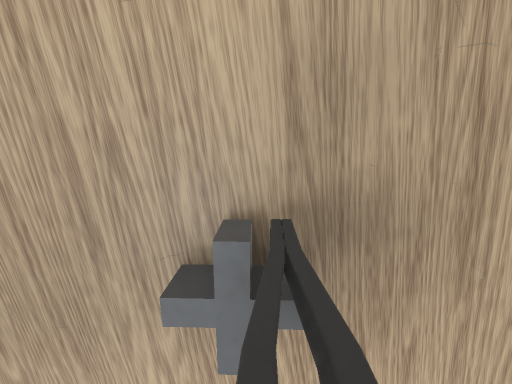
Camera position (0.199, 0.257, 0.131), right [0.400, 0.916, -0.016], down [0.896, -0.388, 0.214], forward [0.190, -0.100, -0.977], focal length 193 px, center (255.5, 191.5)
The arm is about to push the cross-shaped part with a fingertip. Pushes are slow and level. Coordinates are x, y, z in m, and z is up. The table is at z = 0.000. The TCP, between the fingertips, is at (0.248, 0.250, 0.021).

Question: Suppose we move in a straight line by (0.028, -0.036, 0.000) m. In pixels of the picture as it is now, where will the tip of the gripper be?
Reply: (245, 287)

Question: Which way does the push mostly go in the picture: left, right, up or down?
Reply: down

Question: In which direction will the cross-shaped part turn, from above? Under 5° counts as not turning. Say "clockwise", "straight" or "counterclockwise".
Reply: straight

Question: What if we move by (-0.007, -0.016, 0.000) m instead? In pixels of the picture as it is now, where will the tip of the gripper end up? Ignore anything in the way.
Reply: (252, 231)
